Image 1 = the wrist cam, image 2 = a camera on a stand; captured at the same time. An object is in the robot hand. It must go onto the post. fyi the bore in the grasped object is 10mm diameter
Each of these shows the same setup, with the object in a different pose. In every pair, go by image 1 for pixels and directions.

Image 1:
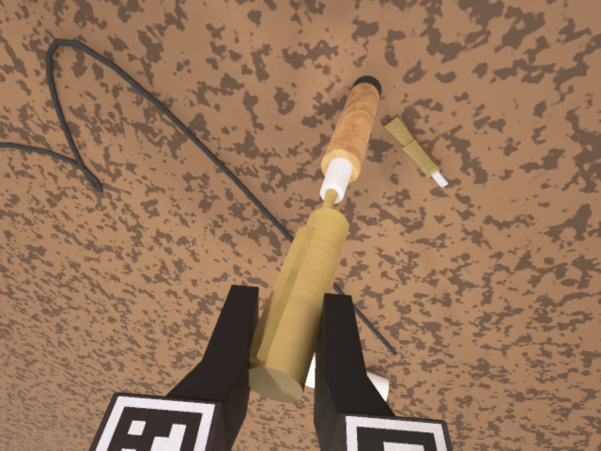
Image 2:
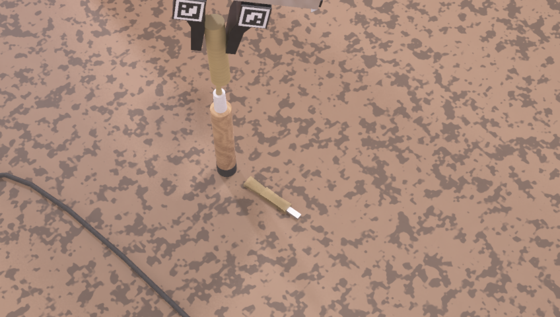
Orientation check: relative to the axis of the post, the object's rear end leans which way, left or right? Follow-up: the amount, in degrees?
left, 1 degree
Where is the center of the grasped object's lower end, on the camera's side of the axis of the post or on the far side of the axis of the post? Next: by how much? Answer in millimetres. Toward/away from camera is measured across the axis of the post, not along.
far side, 0.1 mm
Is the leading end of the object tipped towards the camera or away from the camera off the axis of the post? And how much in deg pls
0 degrees
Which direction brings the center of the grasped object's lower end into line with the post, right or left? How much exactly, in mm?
left, 2.0 mm
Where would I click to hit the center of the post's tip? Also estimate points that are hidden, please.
(325, 213)
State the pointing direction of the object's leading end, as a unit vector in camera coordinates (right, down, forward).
[0.26, -0.62, 0.74]
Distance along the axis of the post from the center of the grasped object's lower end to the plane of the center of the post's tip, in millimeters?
4.1 mm

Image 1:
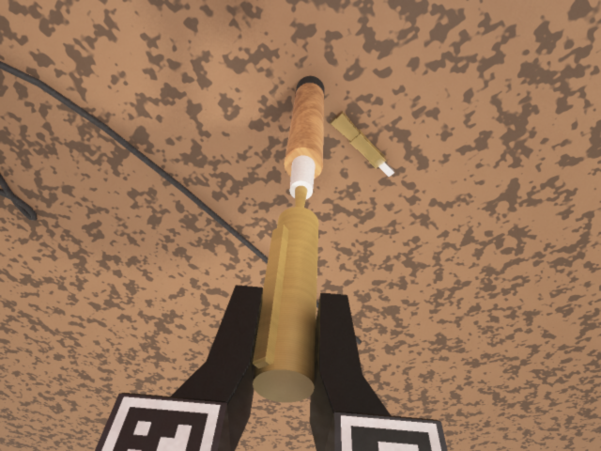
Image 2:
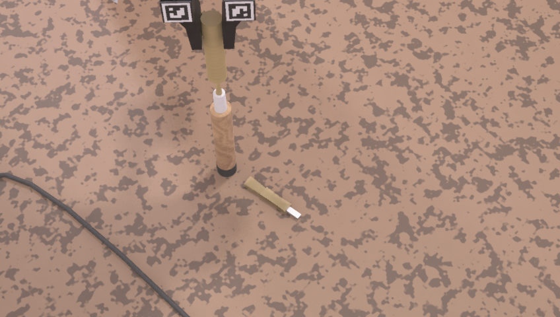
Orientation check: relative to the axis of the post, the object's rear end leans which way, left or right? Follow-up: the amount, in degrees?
0 degrees
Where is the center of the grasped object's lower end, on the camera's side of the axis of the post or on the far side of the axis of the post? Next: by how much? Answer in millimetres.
0.0 mm
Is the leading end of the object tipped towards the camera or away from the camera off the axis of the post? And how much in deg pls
0 degrees
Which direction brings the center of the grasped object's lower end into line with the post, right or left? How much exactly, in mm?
0.0 mm
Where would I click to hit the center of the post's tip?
(299, 210)
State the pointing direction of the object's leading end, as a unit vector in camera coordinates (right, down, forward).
[0.05, -0.63, 0.78]
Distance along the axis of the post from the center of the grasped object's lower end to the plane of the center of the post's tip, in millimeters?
6.5 mm

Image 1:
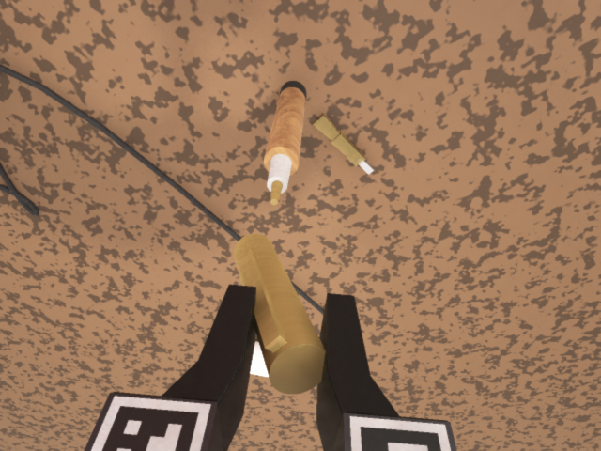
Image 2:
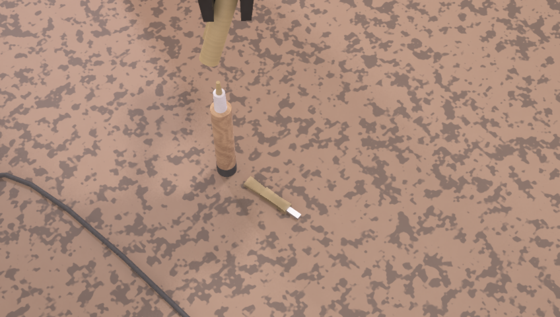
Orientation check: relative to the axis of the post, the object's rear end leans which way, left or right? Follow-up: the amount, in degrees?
right, 15 degrees
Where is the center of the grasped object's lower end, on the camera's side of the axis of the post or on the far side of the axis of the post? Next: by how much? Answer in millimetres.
far side, 2.5 mm
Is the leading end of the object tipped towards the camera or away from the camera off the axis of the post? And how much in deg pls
away, 19 degrees
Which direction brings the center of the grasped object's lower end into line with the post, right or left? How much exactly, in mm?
right, 3.7 mm
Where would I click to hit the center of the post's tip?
(274, 202)
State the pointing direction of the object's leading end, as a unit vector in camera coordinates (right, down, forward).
[-0.28, -0.38, 0.88]
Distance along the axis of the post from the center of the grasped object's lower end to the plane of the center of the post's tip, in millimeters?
24.6 mm

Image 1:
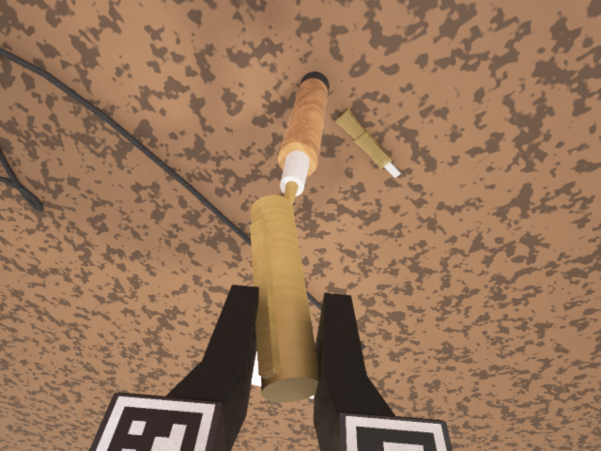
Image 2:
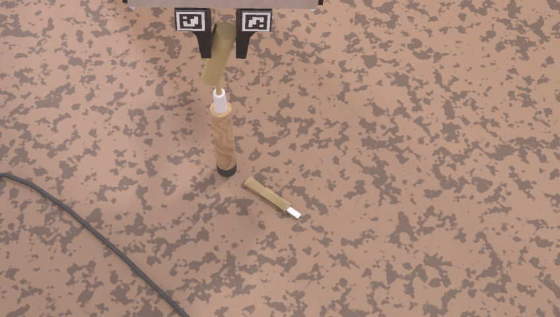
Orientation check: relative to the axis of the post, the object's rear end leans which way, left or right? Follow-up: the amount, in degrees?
right, 15 degrees
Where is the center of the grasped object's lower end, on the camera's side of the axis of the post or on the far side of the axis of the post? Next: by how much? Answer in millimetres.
camera's side, 0.1 mm
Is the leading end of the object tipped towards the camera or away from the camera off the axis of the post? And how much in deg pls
towards, 5 degrees
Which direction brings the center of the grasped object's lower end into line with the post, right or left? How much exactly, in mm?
right, 4.2 mm
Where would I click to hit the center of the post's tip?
(287, 206)
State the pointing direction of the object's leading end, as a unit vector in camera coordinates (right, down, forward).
[-0.13, -0.72, 0.68]
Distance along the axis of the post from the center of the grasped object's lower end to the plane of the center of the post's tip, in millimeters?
3.9 mm

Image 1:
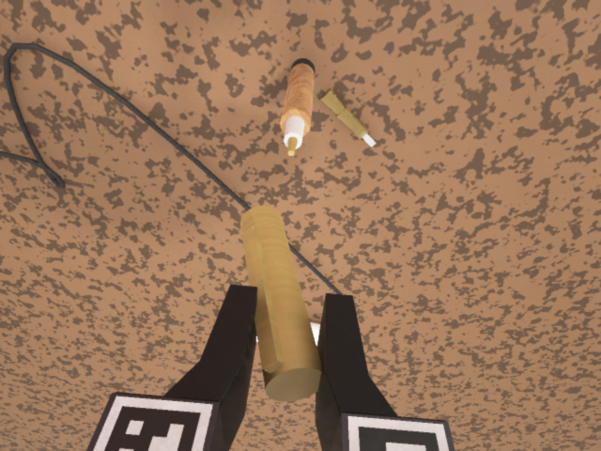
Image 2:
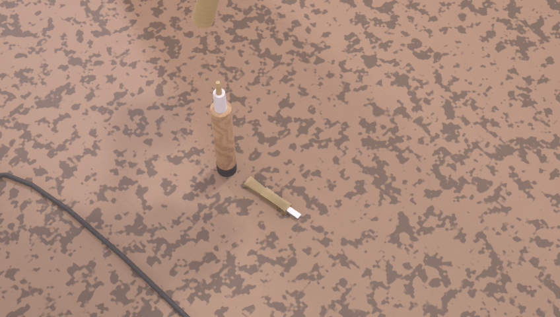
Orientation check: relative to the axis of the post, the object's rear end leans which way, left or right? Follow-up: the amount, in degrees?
right, 15 degrees
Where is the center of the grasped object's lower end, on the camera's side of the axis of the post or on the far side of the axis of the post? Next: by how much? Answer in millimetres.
camera's side, 4.4 mm
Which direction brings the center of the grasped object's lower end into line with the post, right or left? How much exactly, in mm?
right, 6.2 mm
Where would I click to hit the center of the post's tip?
(291, 153)
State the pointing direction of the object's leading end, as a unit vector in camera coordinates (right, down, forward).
[-0.21, -0.63, 0.75]
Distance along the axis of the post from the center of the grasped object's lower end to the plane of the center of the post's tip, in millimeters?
53.3 mm
